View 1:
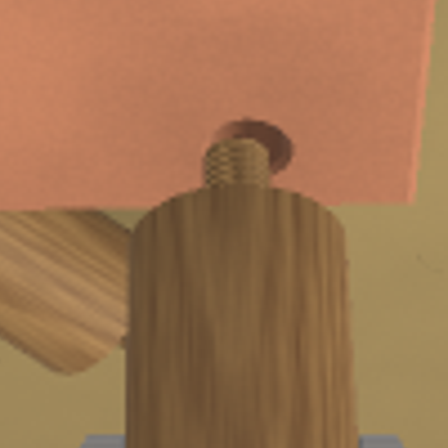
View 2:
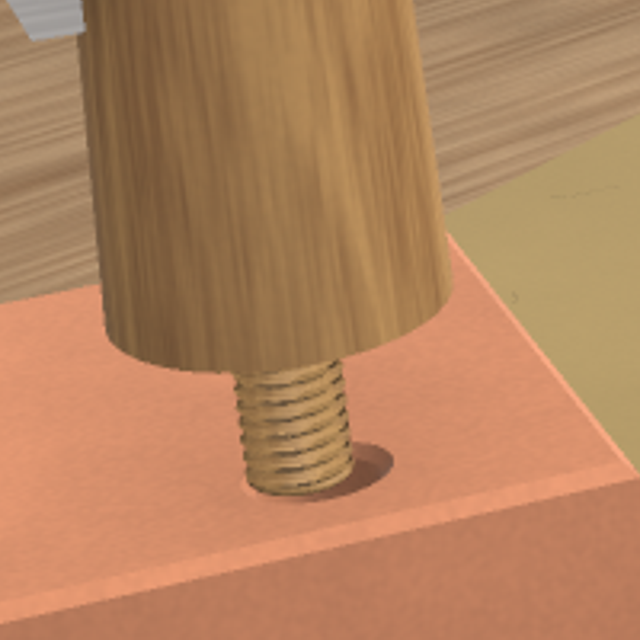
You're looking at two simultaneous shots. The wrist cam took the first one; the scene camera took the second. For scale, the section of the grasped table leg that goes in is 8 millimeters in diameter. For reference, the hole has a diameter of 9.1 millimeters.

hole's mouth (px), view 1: (247,151)
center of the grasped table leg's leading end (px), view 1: (236,156)
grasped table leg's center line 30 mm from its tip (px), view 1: (240,390)
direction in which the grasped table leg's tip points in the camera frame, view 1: [-0.03, -0.70, 0.72]
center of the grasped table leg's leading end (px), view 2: (300,473)
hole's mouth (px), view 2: (317,472)
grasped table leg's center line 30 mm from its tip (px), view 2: (252,75)
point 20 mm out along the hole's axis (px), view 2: (277,206)
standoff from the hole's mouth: 0 mm
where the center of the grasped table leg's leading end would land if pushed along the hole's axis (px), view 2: (301,478)
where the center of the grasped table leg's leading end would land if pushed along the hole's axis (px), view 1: (236,154)
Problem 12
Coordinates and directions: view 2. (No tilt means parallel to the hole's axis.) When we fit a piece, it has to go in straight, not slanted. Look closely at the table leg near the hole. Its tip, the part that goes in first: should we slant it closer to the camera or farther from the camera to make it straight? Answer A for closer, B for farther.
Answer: A
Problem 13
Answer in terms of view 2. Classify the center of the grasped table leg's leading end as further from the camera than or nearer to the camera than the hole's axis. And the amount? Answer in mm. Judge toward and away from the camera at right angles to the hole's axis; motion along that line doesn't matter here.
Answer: nearer, 1 mm
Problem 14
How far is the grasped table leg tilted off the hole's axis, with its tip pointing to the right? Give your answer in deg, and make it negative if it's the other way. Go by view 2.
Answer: -2
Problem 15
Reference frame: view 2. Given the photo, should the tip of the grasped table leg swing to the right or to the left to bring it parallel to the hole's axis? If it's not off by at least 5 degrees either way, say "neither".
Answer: neither
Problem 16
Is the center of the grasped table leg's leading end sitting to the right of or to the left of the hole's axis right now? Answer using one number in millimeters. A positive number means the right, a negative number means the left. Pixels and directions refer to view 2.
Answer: -1
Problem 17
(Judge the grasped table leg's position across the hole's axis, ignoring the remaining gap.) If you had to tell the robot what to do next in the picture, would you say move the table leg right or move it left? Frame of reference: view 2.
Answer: I'd say move it right.
